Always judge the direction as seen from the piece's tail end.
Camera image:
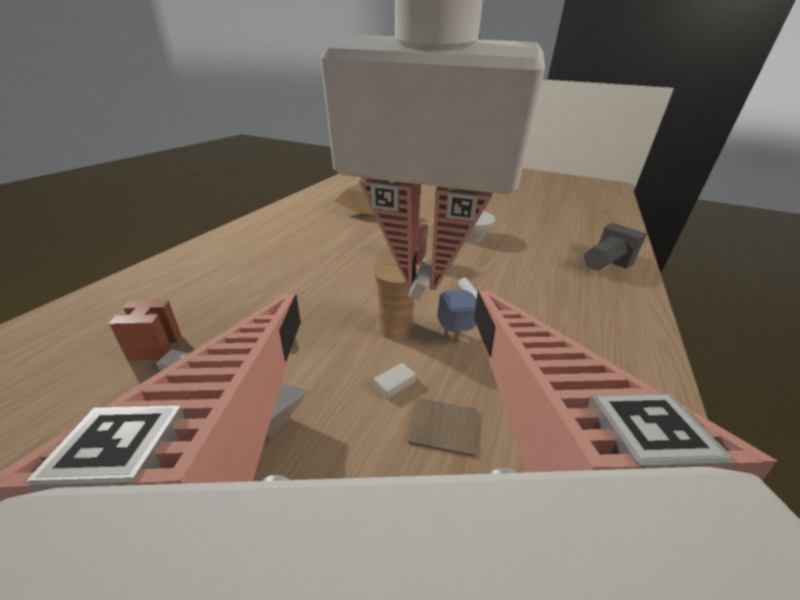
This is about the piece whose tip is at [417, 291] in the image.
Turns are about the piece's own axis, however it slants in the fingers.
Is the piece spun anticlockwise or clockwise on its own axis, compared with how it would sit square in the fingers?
Anticlockwise
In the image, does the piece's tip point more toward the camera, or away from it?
Toward
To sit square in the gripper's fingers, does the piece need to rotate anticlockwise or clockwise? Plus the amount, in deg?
19° clockwise
